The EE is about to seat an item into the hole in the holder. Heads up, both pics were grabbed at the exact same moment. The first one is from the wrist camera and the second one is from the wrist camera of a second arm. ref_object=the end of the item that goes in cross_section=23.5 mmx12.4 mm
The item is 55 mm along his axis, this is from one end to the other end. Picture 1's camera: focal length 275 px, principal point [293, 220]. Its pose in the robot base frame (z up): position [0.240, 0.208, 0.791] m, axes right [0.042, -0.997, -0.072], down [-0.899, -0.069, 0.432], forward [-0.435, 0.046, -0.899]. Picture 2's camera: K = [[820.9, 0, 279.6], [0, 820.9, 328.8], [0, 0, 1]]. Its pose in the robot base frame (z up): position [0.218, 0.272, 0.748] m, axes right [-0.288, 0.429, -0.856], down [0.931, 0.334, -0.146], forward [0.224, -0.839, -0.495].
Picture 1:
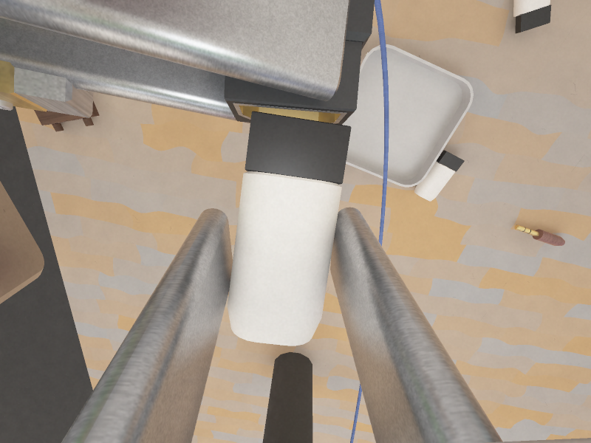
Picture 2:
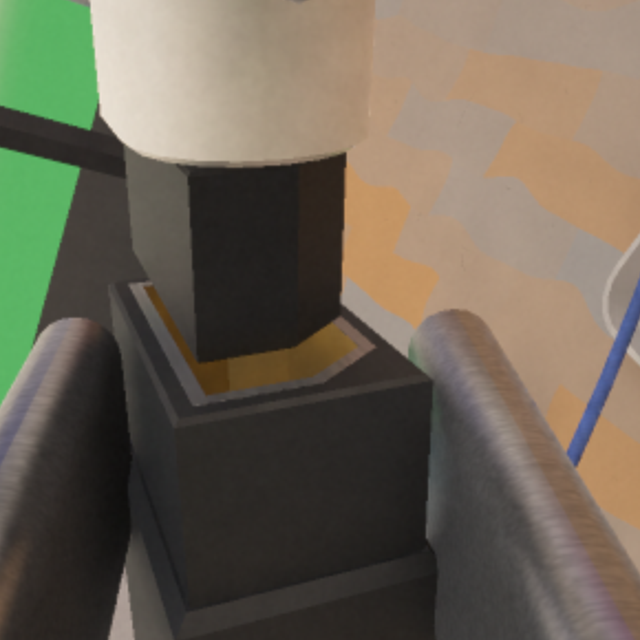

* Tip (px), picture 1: [300, 124]
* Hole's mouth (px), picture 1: [289, 117]
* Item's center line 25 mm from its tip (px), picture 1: [287, 221]
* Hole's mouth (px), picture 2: [245, 321]
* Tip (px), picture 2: [233, 290]
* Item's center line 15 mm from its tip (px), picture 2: [228, 109]
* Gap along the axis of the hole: 1.8 mm
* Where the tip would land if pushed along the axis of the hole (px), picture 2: [234, 309]
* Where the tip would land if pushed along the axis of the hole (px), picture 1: [300, 117]

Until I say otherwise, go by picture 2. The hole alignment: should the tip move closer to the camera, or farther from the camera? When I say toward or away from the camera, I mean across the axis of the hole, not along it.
Closer

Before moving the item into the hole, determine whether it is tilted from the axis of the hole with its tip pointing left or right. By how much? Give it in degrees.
1° left

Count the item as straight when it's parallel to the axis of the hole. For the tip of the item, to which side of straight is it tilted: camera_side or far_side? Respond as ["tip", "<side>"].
["tip", "far_side"]

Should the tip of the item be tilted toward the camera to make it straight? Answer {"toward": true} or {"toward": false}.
{"toward": true}

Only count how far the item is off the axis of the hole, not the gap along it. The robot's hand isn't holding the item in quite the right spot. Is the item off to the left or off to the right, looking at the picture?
It's off to the left.

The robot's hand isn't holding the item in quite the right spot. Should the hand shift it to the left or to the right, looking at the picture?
It should shift it to the right.

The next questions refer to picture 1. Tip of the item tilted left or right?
Right

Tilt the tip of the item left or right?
Left

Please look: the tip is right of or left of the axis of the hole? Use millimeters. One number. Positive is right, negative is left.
2.9
